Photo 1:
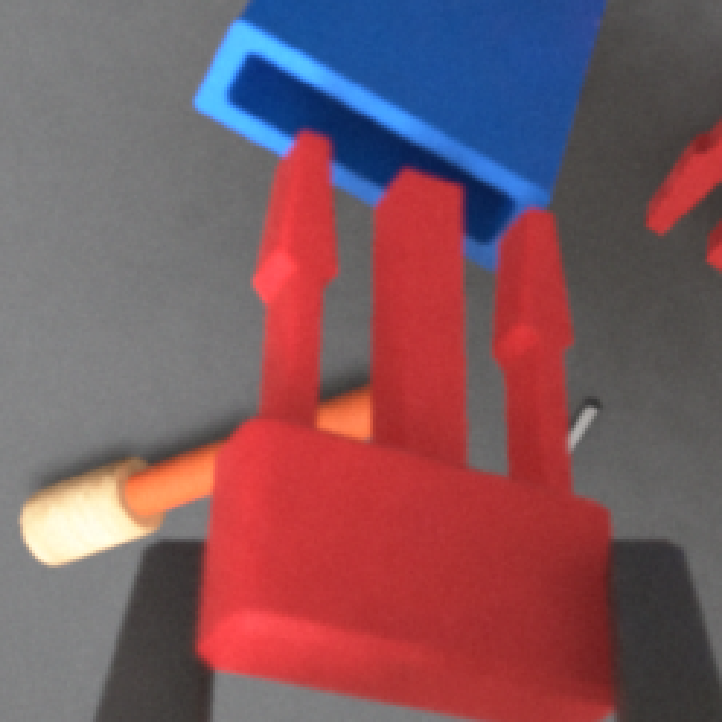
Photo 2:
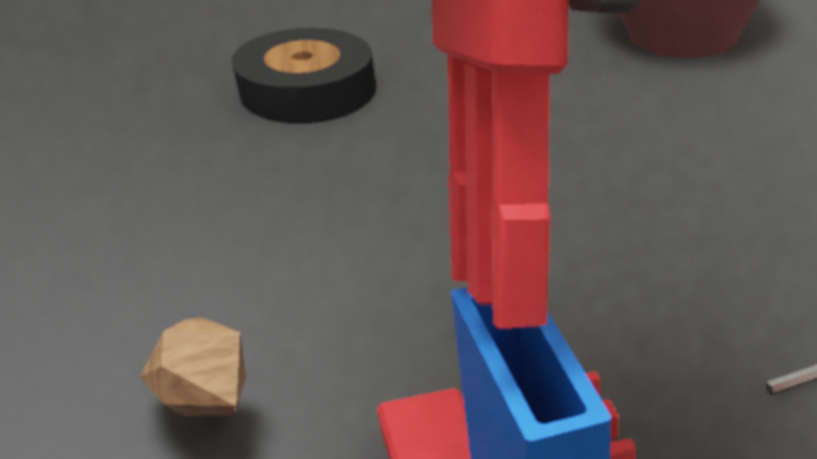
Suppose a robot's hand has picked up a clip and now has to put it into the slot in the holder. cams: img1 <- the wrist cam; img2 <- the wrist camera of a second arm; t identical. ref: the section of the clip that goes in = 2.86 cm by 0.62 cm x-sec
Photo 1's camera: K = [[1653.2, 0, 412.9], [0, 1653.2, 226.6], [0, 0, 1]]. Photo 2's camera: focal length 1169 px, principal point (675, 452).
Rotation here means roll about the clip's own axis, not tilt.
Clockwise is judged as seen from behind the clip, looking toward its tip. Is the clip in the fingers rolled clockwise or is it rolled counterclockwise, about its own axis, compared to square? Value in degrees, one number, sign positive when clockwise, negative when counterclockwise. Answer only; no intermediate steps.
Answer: 27

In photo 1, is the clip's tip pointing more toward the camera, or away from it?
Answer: Away

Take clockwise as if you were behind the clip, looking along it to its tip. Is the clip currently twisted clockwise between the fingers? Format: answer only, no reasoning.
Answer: Yes

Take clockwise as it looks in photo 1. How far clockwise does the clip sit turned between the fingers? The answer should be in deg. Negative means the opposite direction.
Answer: 27
